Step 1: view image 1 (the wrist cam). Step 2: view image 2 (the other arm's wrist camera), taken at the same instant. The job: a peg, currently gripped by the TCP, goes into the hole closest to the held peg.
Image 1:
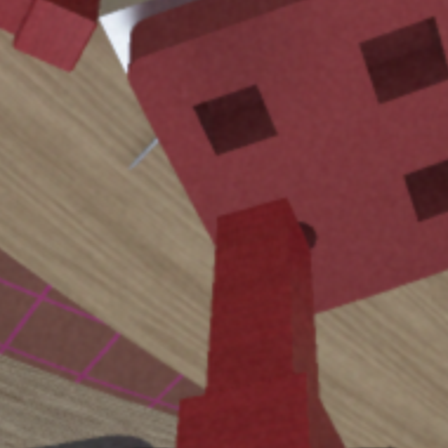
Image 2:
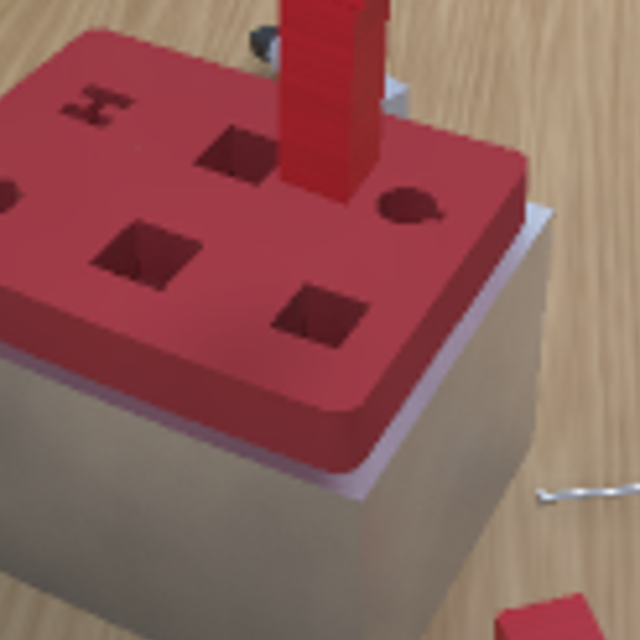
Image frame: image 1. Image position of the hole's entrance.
[235, 120]
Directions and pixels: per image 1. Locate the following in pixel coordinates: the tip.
[264, 233]
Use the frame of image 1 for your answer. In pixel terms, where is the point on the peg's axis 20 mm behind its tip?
[264, 309]
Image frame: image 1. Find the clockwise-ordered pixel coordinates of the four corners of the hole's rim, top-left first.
[192, 106], [256, 84], [278, 135], [216, 155]
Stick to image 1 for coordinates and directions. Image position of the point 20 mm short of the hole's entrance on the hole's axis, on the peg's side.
[244, 182]
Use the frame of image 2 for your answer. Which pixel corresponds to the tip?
[329, 169]
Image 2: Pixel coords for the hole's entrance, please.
[320, 315]
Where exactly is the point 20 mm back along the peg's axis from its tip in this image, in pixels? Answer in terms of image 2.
[332, 81]
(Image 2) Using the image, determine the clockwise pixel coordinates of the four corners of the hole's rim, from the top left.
[304, 282], [372, 304], [337, 350], [268, 326]
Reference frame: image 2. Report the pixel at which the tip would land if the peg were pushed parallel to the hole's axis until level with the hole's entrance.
[330, 295]
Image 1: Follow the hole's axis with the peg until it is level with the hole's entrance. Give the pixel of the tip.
[250, 140]
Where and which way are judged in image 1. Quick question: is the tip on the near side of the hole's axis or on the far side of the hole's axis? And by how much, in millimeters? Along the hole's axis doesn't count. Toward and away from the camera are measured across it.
far side, 5.5 mm
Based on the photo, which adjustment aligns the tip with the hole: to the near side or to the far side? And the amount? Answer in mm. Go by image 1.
near side, 5.5 mm
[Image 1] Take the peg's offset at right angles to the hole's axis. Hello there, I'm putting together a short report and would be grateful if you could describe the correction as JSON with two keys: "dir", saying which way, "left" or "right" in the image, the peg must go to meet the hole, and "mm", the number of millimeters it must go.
{"dir": "left", "mm": 2.3}
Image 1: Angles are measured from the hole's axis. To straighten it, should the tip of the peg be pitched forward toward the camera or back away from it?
The tip should be pitched forward toward the camera.
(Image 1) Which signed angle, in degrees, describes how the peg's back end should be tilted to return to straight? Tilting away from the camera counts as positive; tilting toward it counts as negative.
+4°
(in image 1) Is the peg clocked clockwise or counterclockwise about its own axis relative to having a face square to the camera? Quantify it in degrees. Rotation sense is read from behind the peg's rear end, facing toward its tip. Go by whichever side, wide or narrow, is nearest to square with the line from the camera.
counterclockwise, 20°
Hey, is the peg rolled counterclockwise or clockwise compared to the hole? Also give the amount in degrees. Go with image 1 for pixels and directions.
counterclockwise, 1°
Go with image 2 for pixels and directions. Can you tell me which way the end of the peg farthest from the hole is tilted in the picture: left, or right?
Right
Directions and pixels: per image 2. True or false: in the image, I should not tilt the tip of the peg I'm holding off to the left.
True
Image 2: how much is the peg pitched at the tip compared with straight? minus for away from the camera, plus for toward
-7°
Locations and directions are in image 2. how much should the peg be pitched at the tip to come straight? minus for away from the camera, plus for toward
+7°
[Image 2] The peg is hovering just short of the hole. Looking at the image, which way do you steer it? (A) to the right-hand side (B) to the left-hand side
B
